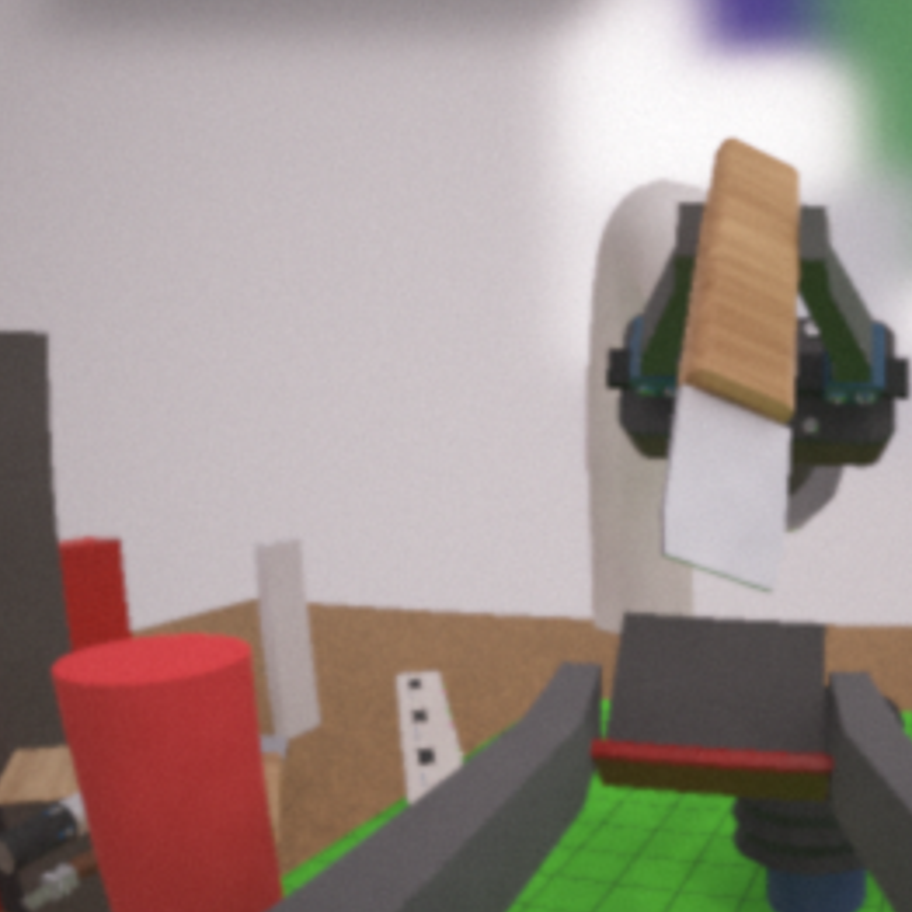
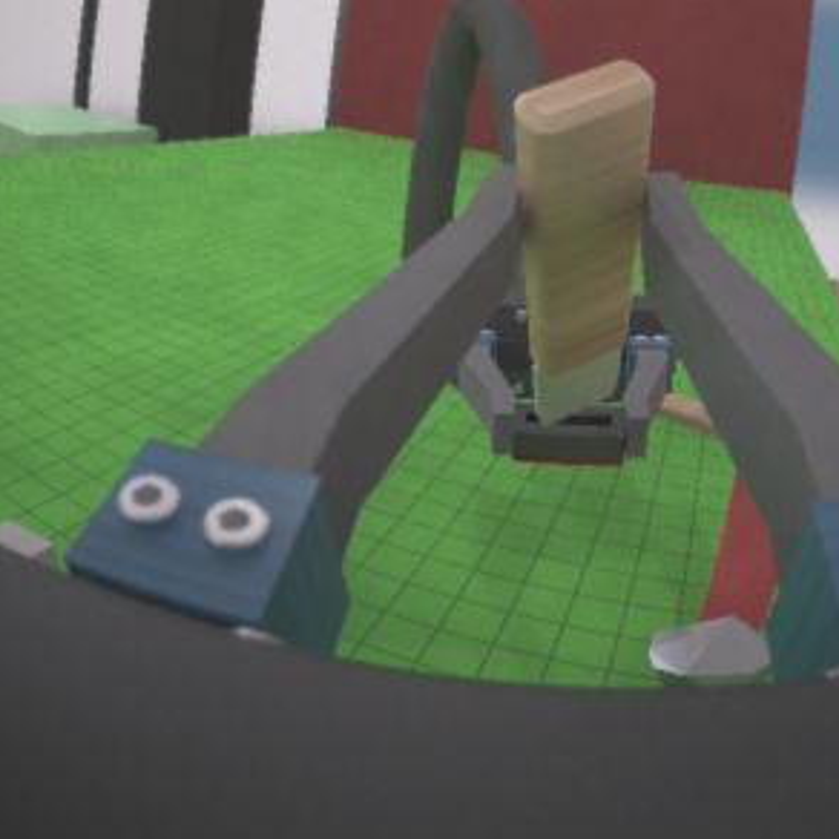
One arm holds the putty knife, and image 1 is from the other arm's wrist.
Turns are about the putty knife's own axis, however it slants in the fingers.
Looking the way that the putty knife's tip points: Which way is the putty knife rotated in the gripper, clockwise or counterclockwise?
Counterclockwise
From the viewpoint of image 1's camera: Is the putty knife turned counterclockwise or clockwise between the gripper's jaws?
Clockwise
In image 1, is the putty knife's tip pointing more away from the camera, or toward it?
Toward
